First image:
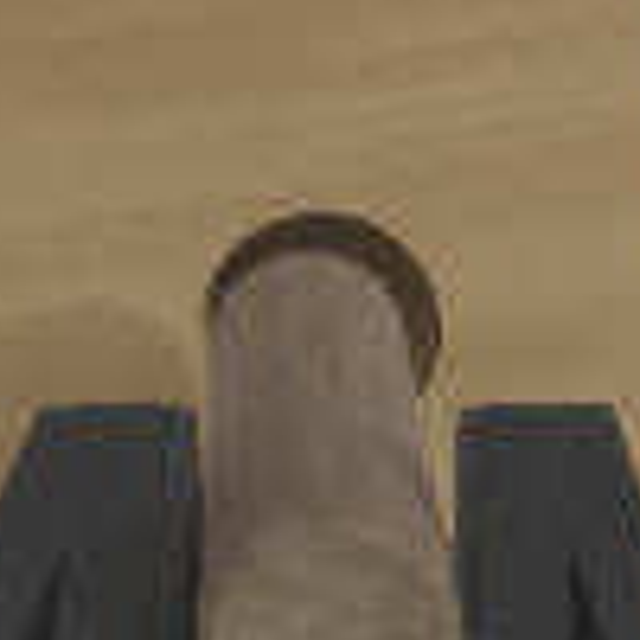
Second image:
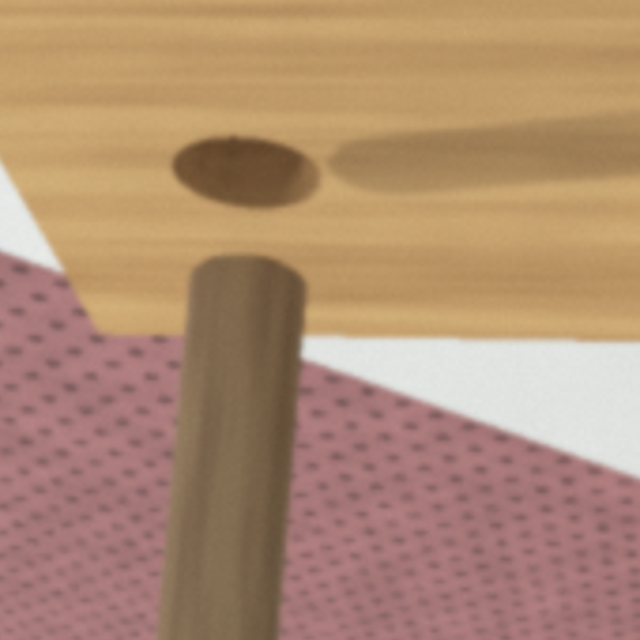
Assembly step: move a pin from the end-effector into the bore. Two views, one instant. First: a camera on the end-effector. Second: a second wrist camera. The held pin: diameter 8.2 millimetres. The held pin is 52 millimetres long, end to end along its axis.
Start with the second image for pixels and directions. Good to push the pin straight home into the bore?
Yes. It's lined up and straight, so push it straight in.
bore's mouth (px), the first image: (320, 331)
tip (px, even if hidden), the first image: (307, 346)
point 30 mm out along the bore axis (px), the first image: (334, 472)
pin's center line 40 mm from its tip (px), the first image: (324, 559)
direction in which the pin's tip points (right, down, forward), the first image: [-0.10, -0.23, 0.97]
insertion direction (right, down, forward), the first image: [-0.10, -0.23, 0.97]
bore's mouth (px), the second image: (247, 173)
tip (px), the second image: (249, 276)
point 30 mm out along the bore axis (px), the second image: (211, 585)
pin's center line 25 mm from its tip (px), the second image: (218, 622)
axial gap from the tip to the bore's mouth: 7.3 mm
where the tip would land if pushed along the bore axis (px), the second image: (257, 178)
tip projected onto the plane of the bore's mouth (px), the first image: (305, 316)
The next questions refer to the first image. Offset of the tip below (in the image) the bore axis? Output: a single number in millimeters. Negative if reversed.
-0.7
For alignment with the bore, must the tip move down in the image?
yes
